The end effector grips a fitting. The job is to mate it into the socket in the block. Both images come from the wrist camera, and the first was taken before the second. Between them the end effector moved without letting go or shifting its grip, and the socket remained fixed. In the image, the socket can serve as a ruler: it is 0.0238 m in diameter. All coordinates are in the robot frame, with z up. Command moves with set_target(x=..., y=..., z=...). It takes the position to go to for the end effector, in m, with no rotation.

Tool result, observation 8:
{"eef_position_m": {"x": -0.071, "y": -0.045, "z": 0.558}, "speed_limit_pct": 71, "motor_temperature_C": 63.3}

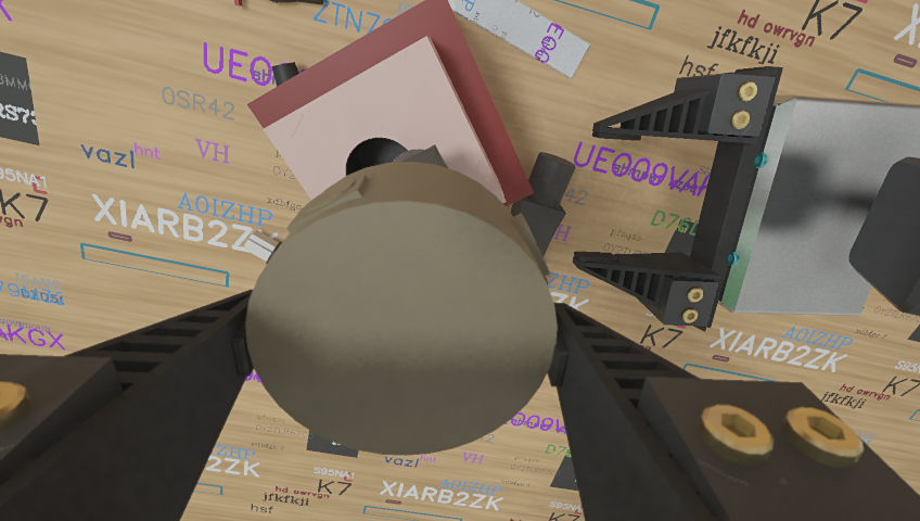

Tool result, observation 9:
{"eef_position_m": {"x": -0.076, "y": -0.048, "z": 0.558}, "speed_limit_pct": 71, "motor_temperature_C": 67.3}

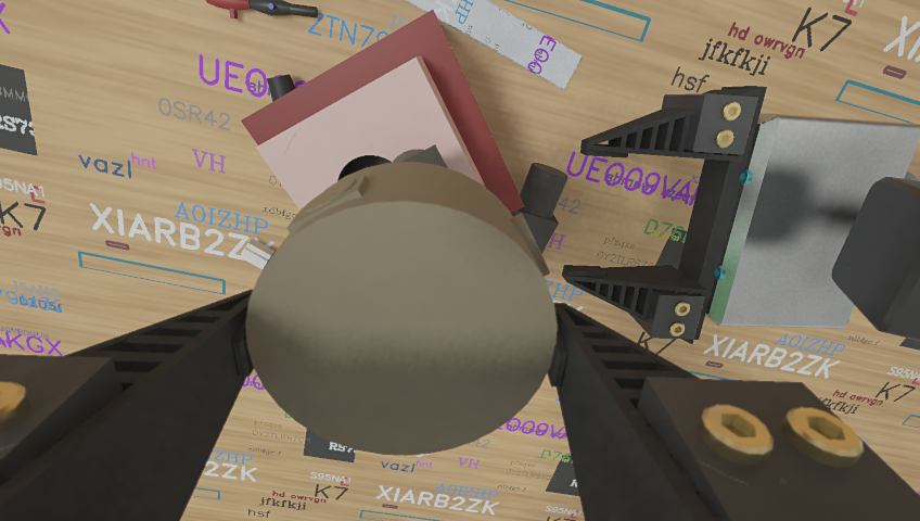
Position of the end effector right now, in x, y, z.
{"x": -0.076, "y": -0.048, "z": 0.558}
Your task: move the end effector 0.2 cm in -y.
set_target(x=-0.076, y=-0.050, z=0.558)
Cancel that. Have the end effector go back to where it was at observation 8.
set_target(x=-0.071, y=-0.045, z=0.558)
